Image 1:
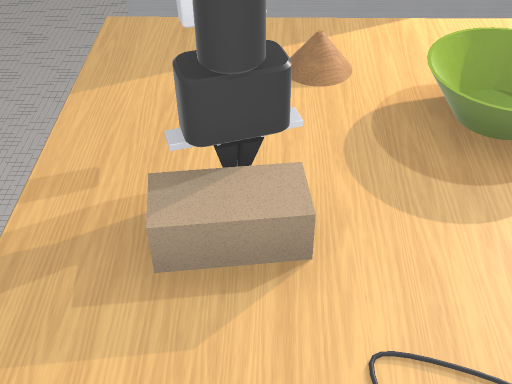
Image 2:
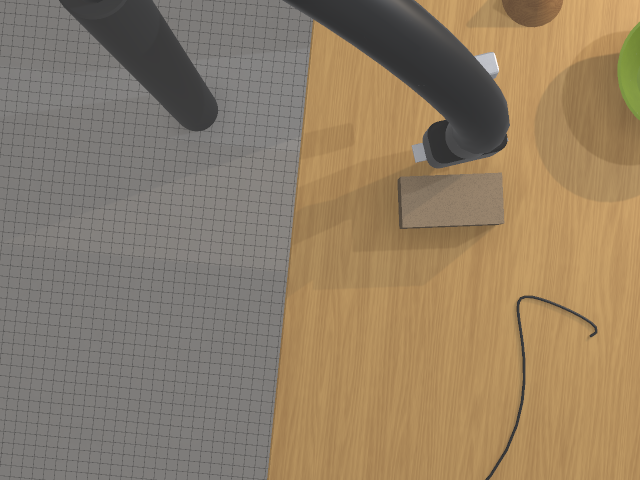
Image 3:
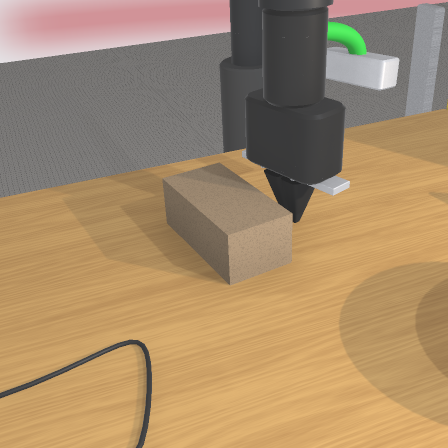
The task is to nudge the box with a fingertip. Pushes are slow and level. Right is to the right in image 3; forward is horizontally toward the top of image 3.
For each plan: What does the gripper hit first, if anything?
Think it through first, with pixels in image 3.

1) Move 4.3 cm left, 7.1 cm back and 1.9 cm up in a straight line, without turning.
Path of the gripper's tip: (291, 220) to (243, 247)
Height above the table: 0.6 cm to 2.5 cm
After 2.2 cm, a finger hits the box at (258, 190).
Answer: The box
